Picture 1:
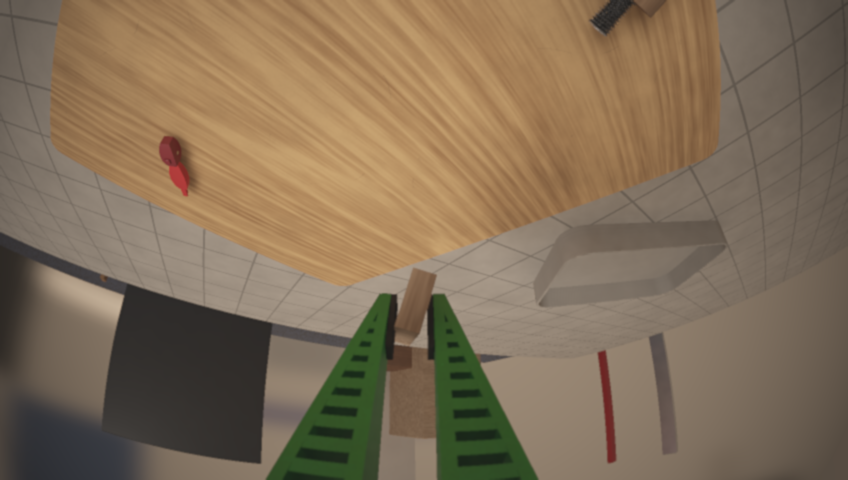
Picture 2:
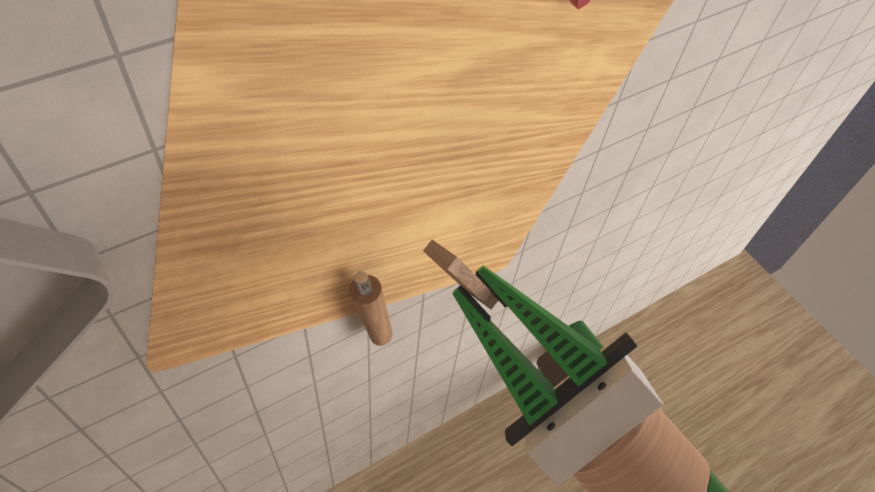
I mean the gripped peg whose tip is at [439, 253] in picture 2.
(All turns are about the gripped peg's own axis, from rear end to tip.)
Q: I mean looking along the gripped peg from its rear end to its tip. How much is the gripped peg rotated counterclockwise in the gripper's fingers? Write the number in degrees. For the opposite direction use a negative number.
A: -16
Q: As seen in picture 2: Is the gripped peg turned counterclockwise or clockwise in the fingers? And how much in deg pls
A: Counterclockwise, 16°
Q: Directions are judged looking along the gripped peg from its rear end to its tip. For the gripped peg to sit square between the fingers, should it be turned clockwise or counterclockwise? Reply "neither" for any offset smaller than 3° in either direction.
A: Counterclockwise
